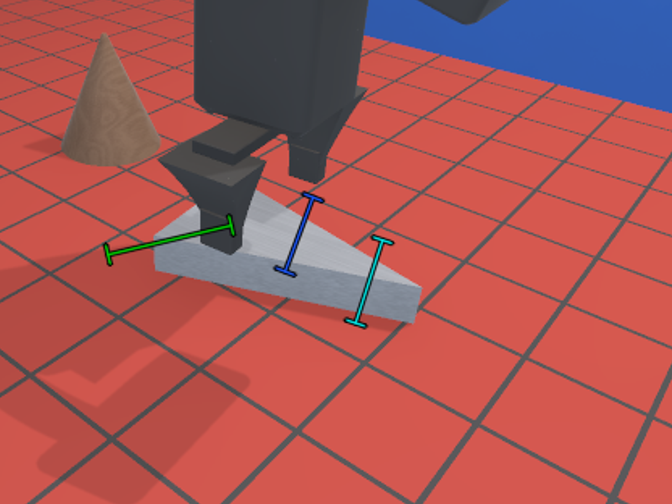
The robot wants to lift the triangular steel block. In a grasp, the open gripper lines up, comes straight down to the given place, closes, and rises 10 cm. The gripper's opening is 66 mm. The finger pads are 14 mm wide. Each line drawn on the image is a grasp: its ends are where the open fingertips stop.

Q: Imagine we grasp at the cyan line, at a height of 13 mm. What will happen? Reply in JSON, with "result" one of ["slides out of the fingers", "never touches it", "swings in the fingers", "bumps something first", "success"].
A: {"result": "swings in the fingers"}
